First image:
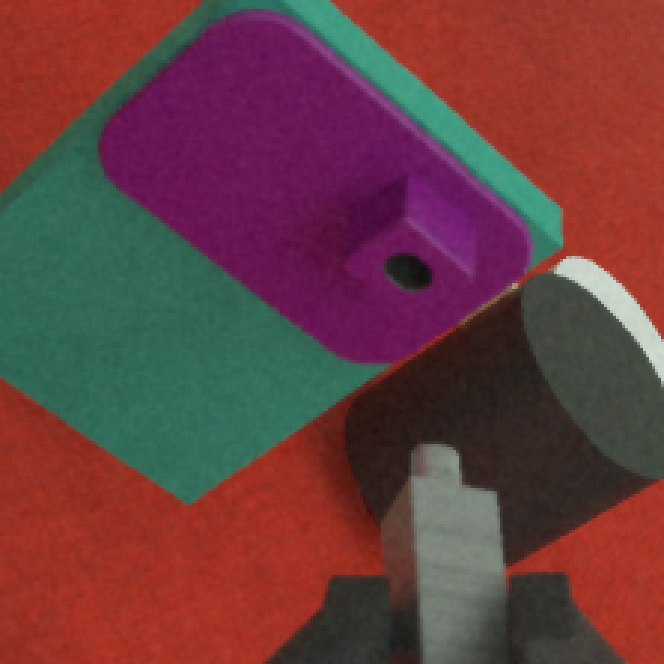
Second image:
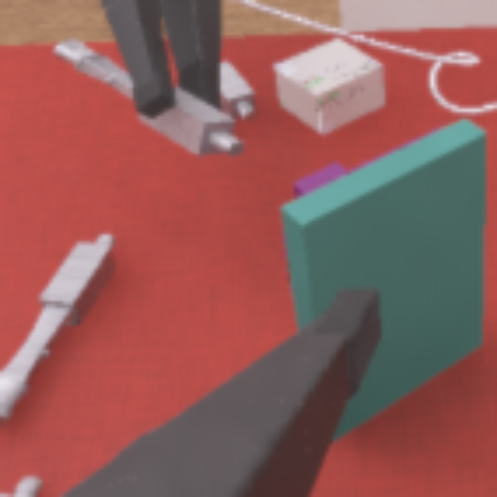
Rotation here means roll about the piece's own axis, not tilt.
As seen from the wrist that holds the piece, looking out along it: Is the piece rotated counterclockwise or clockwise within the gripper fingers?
clockwise

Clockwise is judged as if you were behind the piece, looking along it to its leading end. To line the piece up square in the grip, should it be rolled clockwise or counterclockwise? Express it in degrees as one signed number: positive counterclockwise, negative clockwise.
+24.3

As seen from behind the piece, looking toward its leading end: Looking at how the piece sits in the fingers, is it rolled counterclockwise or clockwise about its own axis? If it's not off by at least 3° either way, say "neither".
clockwise

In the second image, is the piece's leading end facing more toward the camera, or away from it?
toward
